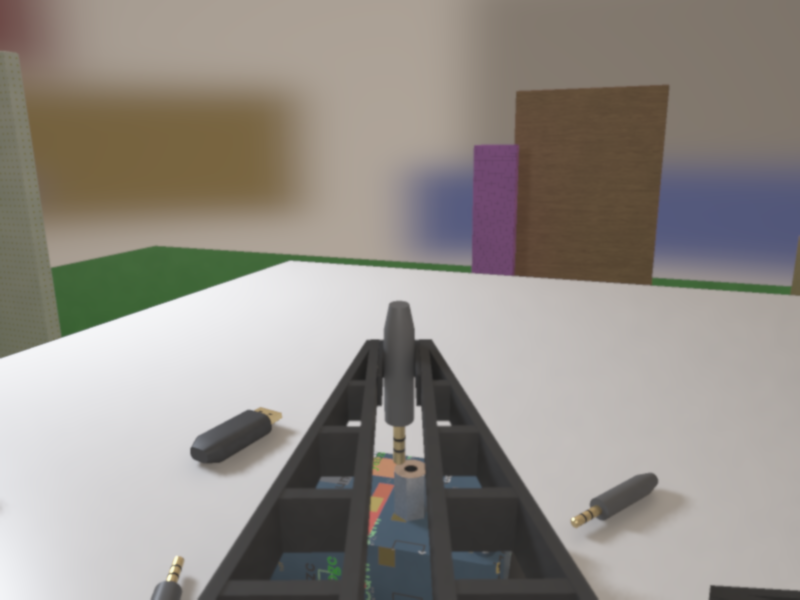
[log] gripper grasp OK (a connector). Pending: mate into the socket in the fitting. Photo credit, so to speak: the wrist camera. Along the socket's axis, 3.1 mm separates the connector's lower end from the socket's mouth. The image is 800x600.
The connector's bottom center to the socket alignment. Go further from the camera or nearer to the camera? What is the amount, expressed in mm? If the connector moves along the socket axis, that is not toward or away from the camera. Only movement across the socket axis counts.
1.8 mm further
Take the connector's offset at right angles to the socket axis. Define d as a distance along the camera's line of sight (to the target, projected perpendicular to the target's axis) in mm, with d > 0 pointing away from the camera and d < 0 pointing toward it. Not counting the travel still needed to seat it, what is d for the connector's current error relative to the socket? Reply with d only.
-1.8
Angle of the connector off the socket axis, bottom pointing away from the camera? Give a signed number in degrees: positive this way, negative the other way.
6
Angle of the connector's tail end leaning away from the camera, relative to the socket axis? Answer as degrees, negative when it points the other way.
-6
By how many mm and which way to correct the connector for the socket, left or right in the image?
3.3 mm right
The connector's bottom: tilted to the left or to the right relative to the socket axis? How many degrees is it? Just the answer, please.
1° left
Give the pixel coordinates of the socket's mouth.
(410, 468)
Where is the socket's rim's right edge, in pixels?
(417, 468)
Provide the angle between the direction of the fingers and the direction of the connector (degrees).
90
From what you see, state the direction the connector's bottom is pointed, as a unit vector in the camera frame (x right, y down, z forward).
[0.00, 0.94, 0.33]
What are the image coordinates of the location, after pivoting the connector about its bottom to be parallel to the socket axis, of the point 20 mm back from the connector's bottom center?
(398, 395)
